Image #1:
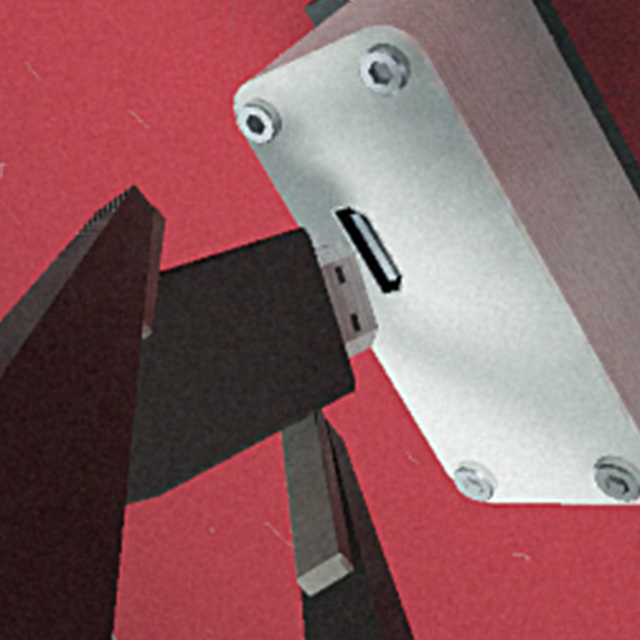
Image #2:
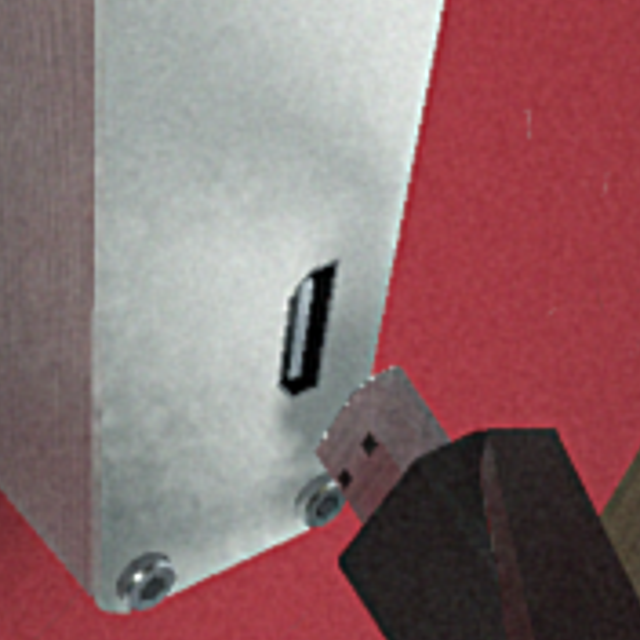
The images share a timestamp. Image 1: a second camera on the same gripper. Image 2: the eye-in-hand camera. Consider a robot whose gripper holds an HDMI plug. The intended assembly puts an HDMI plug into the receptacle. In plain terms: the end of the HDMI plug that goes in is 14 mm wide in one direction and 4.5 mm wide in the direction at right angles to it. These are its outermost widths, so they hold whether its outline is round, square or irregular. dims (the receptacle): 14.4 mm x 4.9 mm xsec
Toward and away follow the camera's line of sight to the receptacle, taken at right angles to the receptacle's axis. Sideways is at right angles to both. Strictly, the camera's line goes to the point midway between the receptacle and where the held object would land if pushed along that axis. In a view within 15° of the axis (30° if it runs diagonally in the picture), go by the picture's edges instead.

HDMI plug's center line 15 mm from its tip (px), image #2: [442, 552]
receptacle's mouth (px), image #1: [371, 249]
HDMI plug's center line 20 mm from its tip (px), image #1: [250, 336]
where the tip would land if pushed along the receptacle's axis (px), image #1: [392, 245]

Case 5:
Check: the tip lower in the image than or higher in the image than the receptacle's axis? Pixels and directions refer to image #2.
lower
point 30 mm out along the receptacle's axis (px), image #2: [524, 526]
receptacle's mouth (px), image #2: [305, 334]
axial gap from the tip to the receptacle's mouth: 11 mm

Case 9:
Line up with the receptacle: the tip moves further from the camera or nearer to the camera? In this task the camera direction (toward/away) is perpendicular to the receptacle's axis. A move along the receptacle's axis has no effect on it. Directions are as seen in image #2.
further

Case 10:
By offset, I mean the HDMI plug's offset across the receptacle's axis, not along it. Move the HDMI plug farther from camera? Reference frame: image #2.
Yes
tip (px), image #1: [355, 292]

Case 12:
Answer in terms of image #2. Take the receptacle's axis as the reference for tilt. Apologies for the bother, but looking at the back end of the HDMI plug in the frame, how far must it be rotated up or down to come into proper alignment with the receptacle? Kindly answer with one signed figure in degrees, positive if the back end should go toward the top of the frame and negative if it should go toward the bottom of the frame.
+14°

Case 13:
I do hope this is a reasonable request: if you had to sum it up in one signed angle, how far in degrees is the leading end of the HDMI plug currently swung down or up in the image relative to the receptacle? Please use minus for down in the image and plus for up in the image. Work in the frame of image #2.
+14°

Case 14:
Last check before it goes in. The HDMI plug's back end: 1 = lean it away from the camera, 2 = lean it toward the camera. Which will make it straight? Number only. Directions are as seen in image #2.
2

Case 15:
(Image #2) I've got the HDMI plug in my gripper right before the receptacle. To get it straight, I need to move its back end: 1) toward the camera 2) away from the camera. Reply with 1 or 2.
1
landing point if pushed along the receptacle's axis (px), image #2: [274, 345]
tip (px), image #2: [350, 414]
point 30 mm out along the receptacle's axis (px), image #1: [259, 387]
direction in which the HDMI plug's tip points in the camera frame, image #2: [-0.52, -0.83, 0.21]

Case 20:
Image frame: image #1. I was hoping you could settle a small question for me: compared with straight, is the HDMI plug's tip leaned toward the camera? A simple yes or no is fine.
No

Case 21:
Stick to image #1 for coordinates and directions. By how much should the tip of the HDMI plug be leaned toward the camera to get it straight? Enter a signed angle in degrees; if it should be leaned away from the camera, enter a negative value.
10°
